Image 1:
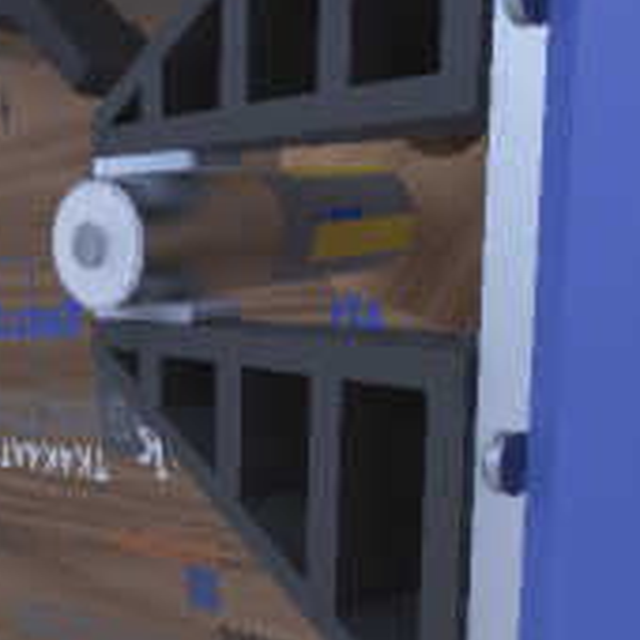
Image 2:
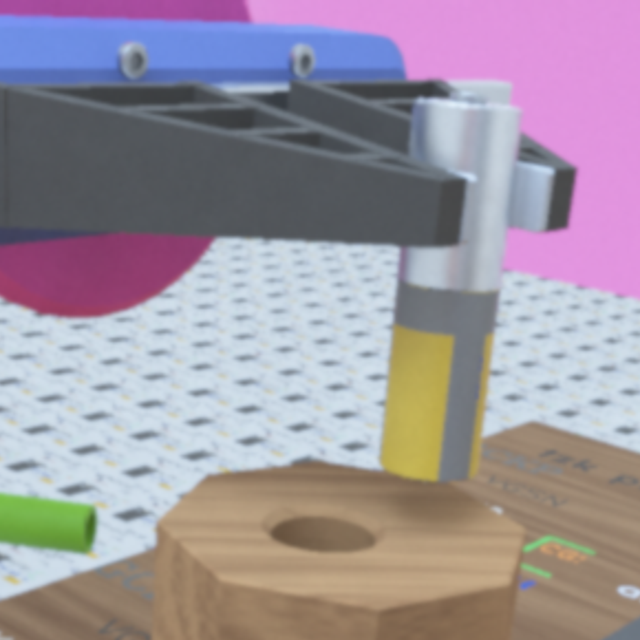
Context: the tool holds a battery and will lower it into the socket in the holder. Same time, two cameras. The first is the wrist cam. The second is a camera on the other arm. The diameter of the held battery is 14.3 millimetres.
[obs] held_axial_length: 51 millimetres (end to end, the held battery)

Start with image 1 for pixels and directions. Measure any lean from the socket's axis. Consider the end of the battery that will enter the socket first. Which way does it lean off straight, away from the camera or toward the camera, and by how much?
Away from the camera, 2°
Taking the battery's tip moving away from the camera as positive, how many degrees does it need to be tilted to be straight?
-2°
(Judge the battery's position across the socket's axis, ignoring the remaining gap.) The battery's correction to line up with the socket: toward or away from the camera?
Toward
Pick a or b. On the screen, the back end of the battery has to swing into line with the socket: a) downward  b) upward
b
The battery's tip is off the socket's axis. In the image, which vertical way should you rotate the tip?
Down
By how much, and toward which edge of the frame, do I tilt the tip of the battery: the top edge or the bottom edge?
2° toward the bottom edge
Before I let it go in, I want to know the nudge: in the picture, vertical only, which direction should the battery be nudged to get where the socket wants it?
Up
